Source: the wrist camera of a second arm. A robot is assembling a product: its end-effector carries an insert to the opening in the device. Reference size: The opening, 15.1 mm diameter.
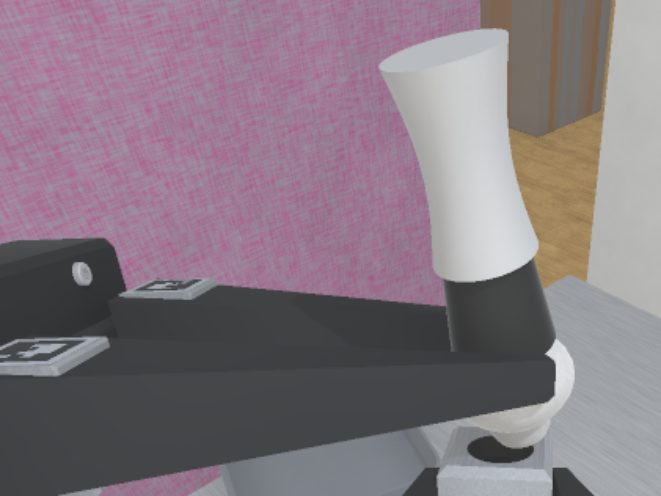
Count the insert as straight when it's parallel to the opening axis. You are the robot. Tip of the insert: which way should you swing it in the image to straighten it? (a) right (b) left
b
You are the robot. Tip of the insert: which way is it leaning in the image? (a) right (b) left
a
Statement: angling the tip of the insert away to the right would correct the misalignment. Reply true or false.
false
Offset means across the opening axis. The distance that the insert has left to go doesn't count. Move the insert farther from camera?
No
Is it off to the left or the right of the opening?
right
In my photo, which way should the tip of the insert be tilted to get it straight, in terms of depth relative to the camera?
Toward the camera
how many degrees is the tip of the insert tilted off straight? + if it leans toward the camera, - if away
-17°
